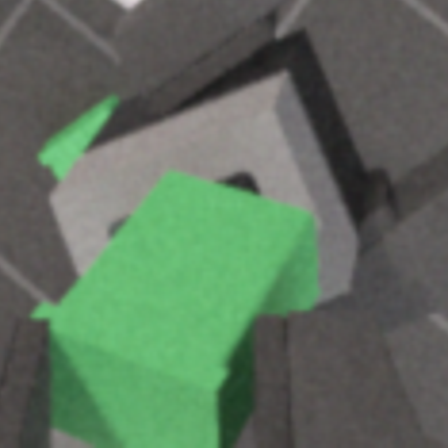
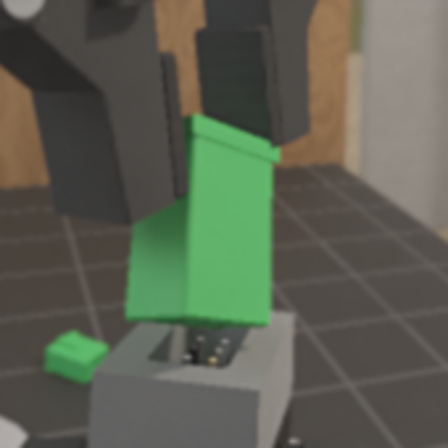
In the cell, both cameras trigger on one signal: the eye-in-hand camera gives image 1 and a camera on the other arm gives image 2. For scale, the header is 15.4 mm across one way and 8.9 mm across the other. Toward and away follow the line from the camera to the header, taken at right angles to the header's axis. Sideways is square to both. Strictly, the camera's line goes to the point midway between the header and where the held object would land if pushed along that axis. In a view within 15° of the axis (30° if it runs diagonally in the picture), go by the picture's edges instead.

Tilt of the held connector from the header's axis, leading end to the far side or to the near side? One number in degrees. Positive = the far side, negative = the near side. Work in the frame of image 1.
-19

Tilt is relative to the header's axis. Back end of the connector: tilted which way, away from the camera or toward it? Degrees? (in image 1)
Away from the camera, 19°

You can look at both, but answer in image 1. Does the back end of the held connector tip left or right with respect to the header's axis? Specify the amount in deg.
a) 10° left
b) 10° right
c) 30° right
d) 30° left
a

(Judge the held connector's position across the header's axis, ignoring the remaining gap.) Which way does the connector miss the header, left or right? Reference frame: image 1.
right

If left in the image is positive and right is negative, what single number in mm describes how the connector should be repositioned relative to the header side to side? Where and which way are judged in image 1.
+3.4 mm

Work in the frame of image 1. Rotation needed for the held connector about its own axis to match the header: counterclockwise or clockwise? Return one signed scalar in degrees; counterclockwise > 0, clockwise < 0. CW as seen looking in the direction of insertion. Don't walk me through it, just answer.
25

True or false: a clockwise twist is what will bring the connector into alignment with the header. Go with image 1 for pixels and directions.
False

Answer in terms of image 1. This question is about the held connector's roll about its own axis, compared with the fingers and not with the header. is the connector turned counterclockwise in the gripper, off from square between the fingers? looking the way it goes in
yes

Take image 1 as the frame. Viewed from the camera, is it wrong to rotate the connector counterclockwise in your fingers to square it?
Yes

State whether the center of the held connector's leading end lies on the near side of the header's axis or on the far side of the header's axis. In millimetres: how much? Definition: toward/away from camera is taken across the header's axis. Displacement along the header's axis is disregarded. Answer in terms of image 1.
near side, 4.9 mm

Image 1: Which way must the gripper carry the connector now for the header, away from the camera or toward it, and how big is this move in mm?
Away from the camera, 4.9 mm.

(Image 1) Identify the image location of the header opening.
(195, 243)

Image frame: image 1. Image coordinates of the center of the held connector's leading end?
(241, 230)

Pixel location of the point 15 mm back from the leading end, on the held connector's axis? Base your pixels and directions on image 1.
(155, 358)

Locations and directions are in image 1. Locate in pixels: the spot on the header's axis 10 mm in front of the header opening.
(169, 303)

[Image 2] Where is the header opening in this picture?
(203, 339)

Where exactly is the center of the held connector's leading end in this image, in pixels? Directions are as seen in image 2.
(200, 324)

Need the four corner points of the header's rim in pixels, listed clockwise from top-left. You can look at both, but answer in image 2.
(184, 313), (255, 321), (227, 369), (144, 360)

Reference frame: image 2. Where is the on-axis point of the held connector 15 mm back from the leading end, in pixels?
(206, 178)

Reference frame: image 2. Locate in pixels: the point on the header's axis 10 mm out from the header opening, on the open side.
(208, 245)

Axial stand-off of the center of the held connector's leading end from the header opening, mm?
3.5 mm

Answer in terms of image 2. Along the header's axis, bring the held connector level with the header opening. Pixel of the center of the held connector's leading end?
(198, 359)

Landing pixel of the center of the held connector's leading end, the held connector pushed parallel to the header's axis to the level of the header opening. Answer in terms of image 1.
(248, 211)
